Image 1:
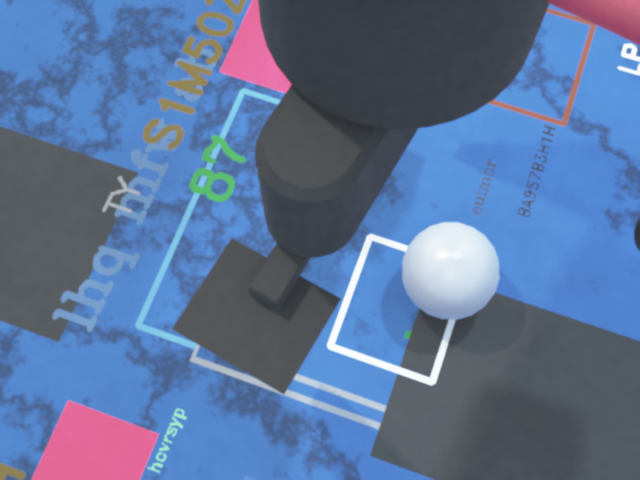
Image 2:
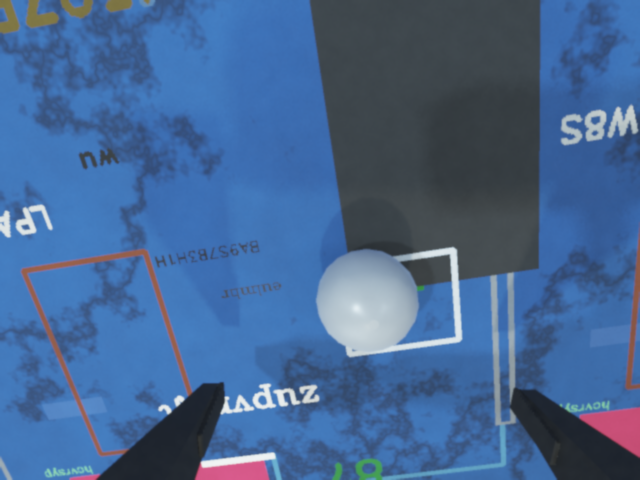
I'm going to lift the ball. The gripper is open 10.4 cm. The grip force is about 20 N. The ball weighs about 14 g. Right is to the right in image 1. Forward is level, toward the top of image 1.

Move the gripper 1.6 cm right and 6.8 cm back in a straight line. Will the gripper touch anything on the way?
Yes
